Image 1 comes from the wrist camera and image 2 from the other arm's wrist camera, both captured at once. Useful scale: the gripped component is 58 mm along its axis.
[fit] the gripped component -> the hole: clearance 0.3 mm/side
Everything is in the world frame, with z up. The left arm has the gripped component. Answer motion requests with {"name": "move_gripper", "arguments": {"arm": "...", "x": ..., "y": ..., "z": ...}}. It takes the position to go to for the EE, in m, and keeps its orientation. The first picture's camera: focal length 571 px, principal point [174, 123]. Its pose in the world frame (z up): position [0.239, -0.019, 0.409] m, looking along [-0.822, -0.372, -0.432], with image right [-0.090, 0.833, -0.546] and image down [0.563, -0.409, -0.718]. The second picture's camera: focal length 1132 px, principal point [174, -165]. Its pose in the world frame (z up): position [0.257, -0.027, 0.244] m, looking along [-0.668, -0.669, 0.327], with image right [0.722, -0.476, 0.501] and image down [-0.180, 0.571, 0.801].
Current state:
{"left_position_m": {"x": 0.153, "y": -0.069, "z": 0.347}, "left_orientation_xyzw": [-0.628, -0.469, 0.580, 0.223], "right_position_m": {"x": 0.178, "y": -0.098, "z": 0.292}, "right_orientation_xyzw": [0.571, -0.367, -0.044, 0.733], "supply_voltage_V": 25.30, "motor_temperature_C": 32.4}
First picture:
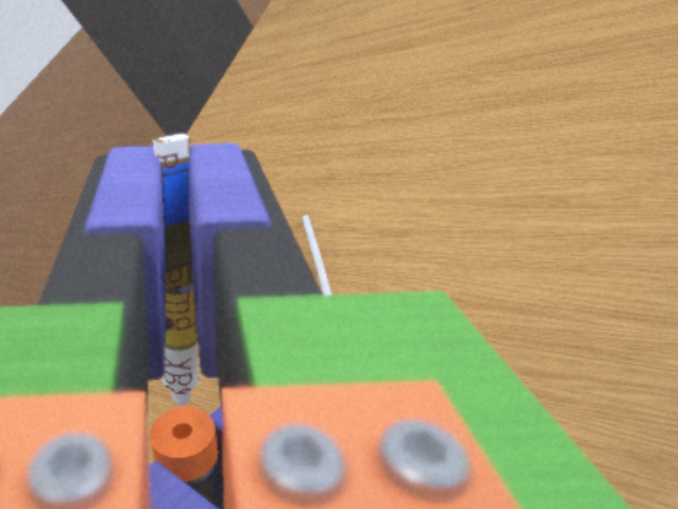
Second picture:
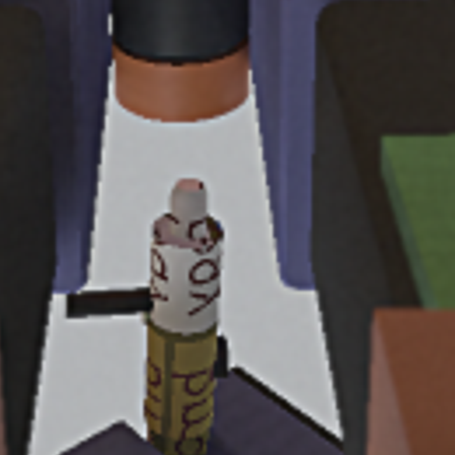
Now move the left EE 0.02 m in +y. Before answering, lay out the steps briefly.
Now at {"x": 0.153, "y": -0.069, "z": 0.347}
Move by {"x": 0.000, "y": 0.020, "z": 0.000}
x: 0.153 + 0.000 = 0.153
y: -0.069 + 0.020 = -0.049
z: 0.347 + 0.000 = 0.347
Answer: {"name": "move_gripper", "arguments": {"arm": "left", "x": 0.153, "y": -0.049, "z": 0.347}}
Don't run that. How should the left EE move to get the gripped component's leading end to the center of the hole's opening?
{"name": "move_gripper", "arguments": {"arm": "left", "x": 0.154, "y": -0.074, "z": 0.338}}
